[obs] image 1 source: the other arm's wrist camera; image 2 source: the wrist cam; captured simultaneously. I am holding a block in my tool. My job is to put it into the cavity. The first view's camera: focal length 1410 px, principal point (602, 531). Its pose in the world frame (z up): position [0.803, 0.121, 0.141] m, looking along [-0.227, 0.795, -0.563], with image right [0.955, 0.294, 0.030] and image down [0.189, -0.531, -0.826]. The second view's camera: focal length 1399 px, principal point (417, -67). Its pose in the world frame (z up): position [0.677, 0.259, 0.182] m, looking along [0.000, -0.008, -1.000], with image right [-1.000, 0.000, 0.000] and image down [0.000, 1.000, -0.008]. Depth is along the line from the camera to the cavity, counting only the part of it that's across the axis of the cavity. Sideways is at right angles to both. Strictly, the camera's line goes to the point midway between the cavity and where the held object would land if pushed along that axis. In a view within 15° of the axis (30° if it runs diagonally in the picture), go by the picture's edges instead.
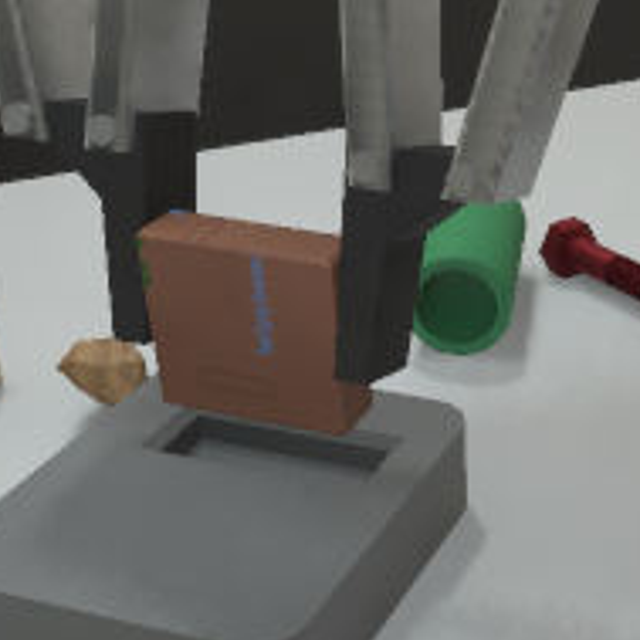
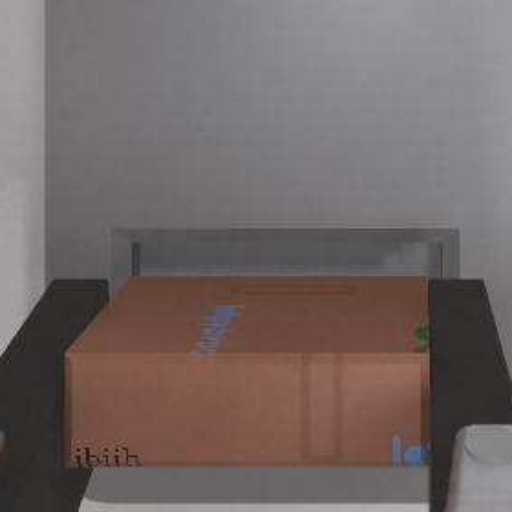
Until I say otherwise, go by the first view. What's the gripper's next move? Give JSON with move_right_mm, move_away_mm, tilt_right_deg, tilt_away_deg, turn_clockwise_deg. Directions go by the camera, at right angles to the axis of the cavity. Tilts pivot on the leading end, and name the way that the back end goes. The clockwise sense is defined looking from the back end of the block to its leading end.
{"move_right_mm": 0.0, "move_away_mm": 0.0, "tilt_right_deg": 0, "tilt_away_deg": 0, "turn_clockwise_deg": 0}
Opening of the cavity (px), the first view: (272, 442)
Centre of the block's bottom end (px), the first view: (268, 408)
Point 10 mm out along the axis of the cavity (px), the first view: (266, 390)
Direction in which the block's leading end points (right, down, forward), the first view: [-0.03, 0.83, 0.56]
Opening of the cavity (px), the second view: (285, 305)
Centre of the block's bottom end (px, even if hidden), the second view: (279, 320)
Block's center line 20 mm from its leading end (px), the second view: (259, 375)
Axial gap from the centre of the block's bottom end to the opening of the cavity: 7 mm
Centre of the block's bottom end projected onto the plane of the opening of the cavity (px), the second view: (285, 305)
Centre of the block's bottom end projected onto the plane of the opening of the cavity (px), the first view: (272, 442)

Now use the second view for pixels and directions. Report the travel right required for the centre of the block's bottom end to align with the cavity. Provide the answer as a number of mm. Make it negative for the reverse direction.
0
